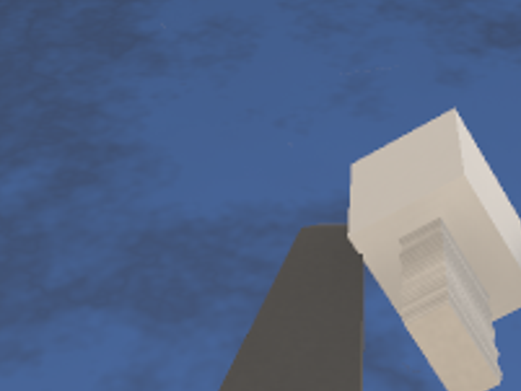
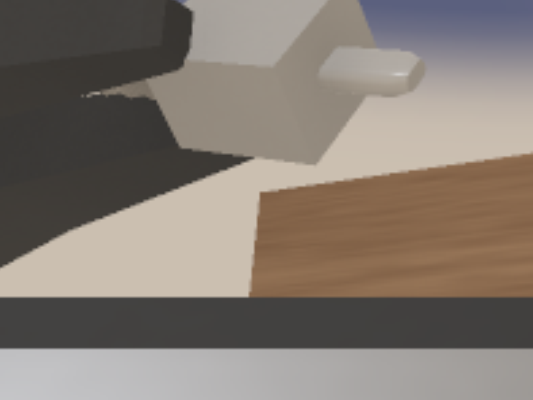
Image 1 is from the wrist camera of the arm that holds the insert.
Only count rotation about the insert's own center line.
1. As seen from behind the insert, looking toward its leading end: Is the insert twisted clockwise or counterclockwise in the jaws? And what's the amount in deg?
counterclockwise, 30 deg
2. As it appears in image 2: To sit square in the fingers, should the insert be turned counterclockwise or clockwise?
counterclockwise
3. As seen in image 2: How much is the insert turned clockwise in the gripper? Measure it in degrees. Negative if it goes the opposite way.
30
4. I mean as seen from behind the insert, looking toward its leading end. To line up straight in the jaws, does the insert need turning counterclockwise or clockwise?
clockwise
